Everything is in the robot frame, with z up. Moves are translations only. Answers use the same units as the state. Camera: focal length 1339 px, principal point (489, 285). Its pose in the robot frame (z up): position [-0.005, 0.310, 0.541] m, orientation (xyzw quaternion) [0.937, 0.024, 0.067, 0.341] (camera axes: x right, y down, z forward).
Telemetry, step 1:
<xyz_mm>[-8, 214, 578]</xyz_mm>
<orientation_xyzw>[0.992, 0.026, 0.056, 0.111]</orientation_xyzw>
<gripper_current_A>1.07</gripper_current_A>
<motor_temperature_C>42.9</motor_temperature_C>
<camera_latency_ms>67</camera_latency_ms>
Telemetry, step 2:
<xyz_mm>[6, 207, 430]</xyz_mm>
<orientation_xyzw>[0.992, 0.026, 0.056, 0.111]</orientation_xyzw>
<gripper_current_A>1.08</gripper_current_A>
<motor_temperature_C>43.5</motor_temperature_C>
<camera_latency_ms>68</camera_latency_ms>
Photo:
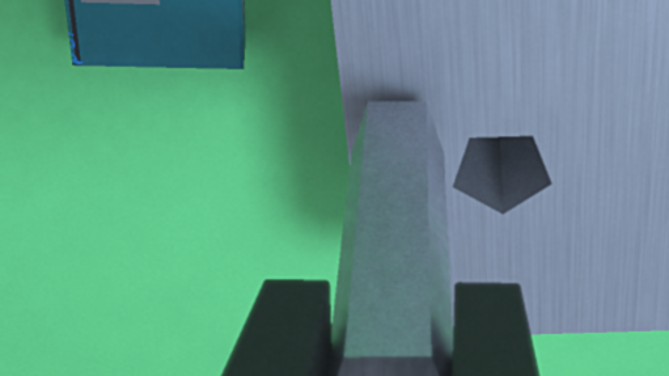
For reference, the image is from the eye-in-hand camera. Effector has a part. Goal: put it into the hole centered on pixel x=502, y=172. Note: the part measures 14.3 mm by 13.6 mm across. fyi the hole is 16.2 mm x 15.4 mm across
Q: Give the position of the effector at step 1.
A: [-8, 214, 578]
